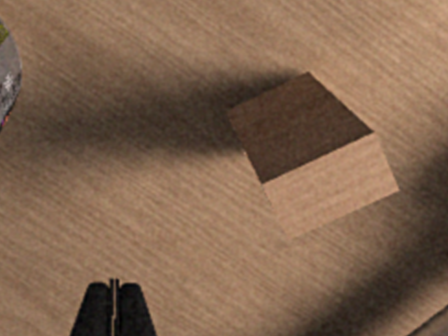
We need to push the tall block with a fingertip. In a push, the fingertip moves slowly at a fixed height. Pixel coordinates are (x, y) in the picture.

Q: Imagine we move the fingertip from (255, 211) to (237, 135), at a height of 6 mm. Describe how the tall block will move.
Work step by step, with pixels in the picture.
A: In the picture, it goes mostly up.
The center of mass is at (299, 145). Projected to the push's height, it's at (280, 118).
The push's line passes left of the center of mass.
Pushing up, left of the center of mass, turns it clockwise.
Answer: It slides, and turns clockwise by about 40° (seen from above).
